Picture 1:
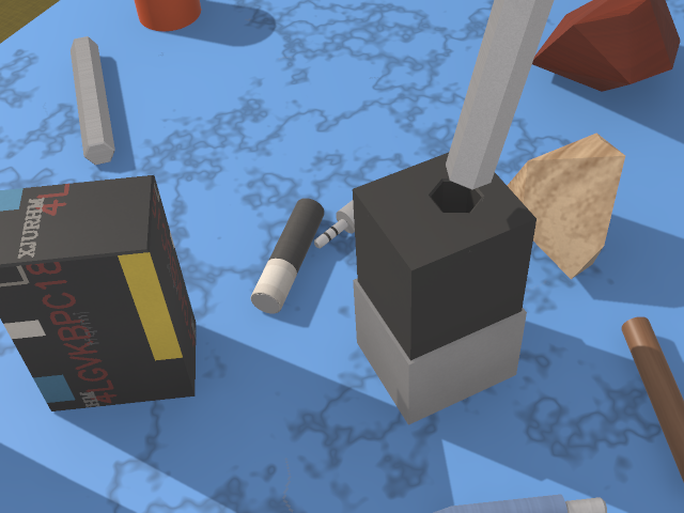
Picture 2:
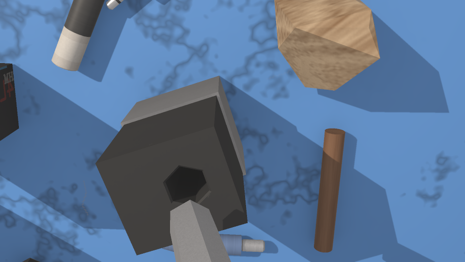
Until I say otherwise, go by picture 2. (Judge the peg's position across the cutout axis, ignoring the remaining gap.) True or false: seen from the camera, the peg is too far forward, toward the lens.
False
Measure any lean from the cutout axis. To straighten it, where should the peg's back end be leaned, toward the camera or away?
It should be leaned away from the camera.
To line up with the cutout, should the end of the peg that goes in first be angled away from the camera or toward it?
toward
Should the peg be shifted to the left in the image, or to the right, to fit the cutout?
It should be shifted to the left.
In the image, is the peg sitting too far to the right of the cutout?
Yes
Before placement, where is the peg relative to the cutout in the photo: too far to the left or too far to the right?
It's too far to the right.
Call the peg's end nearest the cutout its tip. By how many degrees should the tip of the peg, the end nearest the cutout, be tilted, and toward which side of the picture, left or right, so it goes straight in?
11° to the right
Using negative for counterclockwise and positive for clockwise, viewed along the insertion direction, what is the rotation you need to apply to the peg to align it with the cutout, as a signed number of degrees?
-21°
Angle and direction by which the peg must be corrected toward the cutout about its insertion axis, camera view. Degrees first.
21° counterclockwise
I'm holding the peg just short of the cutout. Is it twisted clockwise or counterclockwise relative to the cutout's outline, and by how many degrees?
Clockwise, 21 degrees.
